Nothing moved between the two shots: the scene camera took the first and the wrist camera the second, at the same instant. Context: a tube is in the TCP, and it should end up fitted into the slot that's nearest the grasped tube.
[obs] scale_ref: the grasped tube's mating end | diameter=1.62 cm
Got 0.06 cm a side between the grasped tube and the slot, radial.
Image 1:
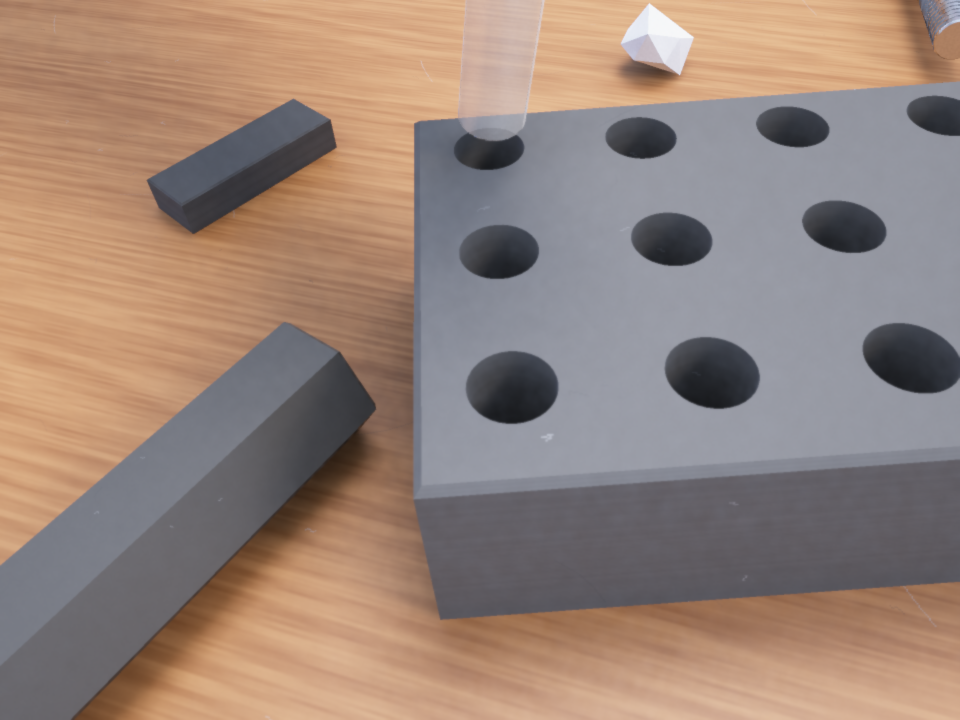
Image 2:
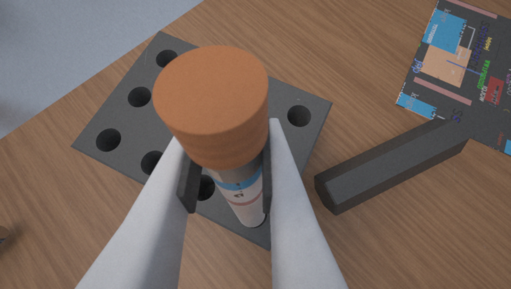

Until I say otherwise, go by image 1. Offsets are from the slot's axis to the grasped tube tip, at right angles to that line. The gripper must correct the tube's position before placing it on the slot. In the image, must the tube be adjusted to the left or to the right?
To the left

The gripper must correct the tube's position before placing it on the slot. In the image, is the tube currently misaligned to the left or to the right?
To the right

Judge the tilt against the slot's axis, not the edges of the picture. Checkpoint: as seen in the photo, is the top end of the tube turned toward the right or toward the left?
right

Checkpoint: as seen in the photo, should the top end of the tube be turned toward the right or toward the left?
left

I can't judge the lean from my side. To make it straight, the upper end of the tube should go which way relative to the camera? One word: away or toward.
away

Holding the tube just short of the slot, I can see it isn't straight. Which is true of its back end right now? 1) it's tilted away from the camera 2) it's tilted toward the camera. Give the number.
2
